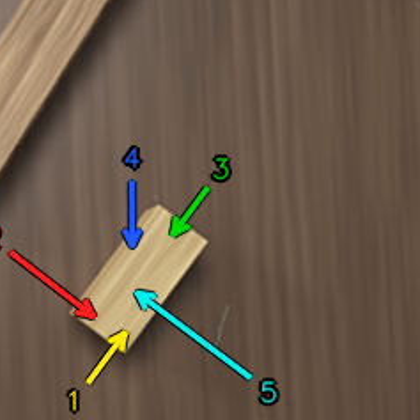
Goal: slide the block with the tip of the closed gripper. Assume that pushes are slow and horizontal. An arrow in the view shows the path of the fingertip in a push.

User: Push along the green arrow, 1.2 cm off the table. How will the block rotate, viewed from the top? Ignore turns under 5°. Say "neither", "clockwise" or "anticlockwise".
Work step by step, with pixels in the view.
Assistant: The push goes from (206, 189) to (173, 233).
In the view, it goes mostly down.
The center of mass is at (135, 278).
The push's line passes through the center of mass.
Pushing down, through the center of mass, slides it with almost no turn.
Answer: neither
